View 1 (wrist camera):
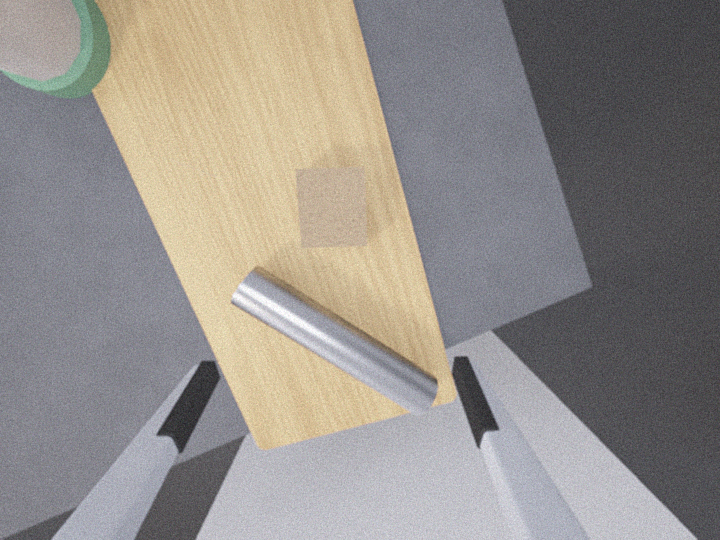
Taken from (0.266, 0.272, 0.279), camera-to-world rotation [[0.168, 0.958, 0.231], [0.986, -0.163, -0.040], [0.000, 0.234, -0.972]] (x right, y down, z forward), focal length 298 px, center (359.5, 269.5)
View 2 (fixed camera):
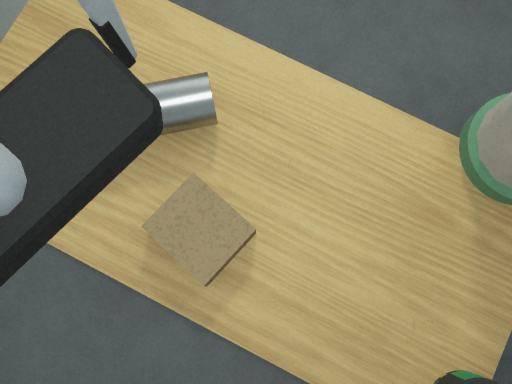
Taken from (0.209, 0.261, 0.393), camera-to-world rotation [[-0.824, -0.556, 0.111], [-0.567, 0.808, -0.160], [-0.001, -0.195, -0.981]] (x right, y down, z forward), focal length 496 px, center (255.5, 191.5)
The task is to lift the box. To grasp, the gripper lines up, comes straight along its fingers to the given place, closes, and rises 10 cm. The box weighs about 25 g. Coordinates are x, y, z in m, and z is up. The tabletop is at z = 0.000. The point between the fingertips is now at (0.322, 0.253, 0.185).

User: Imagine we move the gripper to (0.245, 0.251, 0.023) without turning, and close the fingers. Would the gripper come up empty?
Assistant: No.
